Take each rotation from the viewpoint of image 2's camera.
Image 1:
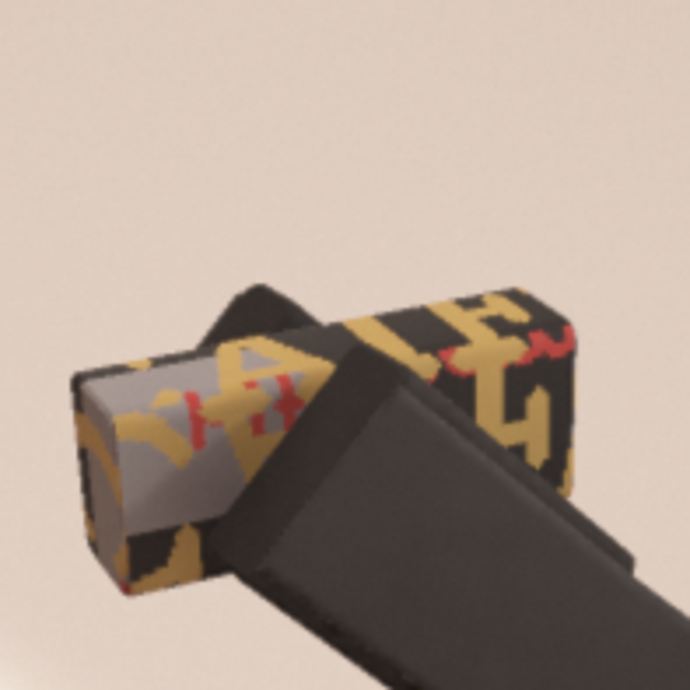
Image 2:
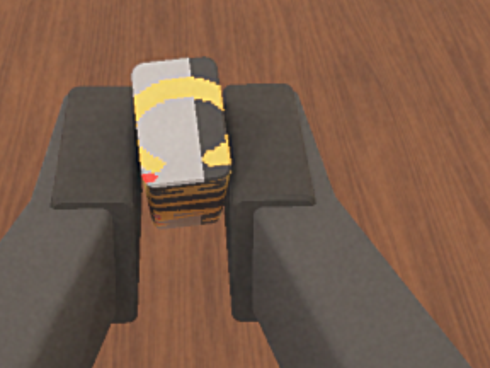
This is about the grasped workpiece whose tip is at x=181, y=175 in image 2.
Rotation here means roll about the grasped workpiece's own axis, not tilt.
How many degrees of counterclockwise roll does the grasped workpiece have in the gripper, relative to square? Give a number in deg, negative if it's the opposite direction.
+6
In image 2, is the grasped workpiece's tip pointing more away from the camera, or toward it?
away
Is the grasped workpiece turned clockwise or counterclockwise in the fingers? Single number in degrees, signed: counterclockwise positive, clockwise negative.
+6
